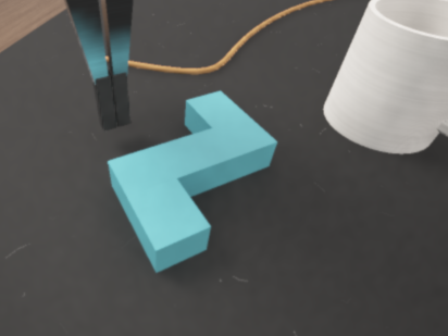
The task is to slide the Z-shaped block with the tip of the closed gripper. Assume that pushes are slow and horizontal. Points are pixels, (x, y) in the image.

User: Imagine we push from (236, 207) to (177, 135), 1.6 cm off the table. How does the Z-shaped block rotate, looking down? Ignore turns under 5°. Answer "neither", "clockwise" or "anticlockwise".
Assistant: neither
